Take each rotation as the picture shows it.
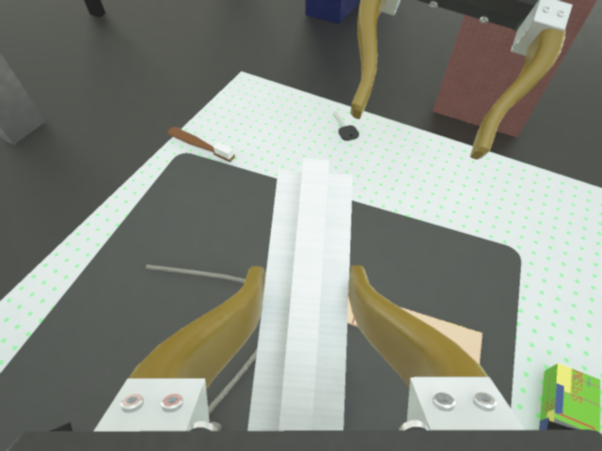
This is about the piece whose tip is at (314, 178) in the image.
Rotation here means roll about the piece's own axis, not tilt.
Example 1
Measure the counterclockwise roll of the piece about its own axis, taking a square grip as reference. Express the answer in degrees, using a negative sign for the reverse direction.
-1
